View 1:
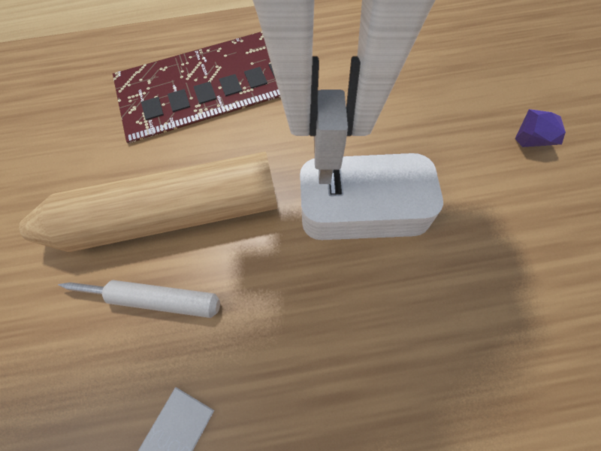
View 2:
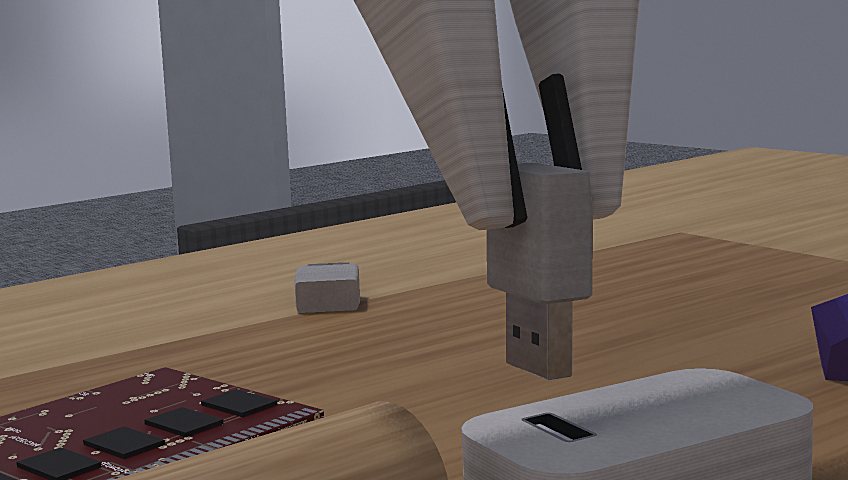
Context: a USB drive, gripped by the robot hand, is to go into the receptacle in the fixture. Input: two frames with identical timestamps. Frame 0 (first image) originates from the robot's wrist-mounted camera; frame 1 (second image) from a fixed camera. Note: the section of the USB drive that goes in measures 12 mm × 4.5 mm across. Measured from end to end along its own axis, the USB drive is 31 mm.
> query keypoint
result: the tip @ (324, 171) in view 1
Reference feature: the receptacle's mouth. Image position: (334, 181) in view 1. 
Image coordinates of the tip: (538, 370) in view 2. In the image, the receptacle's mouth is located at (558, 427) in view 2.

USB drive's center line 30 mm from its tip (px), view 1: (331, 110)
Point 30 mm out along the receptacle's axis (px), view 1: (340, 131)
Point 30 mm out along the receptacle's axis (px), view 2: (554, 238)
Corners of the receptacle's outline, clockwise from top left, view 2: (523, 419), (548, 413), (594, 435), (568, 441)
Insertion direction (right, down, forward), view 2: [0.04, 0.98, 0.19]
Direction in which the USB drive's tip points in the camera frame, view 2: [0.01, 0.99, 0.15]
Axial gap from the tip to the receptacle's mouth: 0.0106 m
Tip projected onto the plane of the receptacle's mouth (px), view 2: (540, 436)
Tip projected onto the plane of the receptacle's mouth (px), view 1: (323, 186)

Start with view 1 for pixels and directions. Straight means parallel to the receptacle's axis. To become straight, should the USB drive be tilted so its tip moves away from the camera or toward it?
It should be tilted so its tip moves away from the camera.

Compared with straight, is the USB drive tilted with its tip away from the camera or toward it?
It's tilted with its tip toward the camera.

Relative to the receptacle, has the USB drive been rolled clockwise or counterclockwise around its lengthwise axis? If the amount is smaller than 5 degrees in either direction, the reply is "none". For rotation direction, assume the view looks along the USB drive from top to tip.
none

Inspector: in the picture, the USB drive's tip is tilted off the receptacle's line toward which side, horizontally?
Left

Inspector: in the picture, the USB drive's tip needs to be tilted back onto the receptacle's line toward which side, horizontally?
Right

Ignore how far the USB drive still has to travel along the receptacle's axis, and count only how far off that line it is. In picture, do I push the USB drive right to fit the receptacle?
Yes

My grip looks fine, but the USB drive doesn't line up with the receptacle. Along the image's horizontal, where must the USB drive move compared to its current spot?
To the right of it.

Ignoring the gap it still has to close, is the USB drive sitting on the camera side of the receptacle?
Yes

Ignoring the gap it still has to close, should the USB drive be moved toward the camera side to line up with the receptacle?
No

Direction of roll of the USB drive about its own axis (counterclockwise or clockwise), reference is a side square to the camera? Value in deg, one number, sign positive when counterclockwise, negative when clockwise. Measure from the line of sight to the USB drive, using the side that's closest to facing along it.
7.9

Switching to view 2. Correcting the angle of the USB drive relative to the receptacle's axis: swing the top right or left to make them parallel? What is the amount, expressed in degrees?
Left, 1.1 degrees
